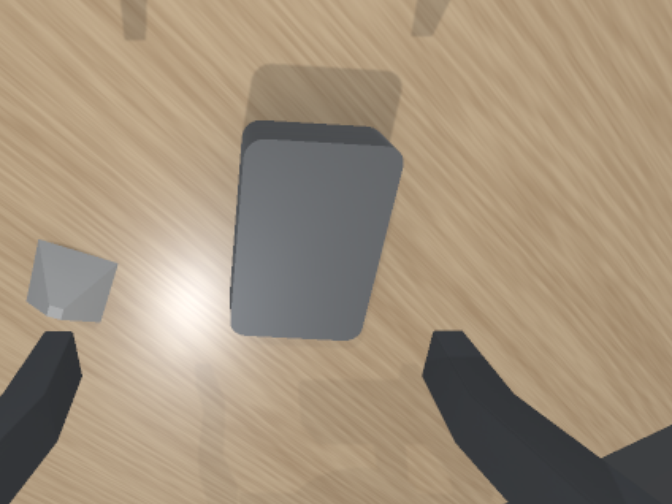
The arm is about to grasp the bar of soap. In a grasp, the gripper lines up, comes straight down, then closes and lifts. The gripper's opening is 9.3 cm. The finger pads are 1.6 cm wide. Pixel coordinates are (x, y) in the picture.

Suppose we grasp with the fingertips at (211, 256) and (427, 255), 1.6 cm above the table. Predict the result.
It's held firmly, and lifts cleanly.
